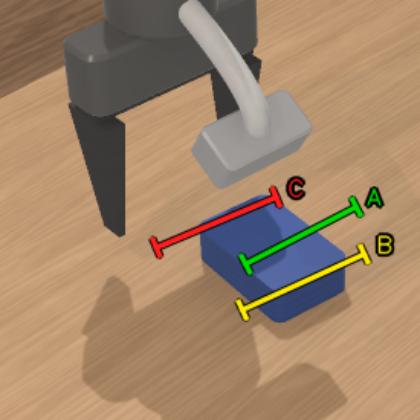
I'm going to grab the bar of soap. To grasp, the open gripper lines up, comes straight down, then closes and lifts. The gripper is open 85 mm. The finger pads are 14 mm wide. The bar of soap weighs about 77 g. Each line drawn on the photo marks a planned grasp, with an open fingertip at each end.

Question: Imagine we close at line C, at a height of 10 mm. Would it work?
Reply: No.
